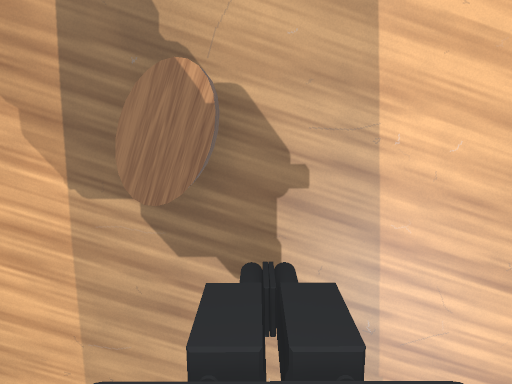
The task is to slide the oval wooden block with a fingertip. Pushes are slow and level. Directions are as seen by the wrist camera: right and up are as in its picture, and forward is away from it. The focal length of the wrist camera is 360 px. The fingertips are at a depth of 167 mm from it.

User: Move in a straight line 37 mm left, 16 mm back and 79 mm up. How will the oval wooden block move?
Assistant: It slides, and turns counterclockwise by about 25° (seen from above).

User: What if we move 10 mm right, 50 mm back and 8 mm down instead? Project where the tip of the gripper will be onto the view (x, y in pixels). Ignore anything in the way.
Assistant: [303, 347]

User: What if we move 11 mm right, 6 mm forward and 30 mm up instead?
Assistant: [289, 216]
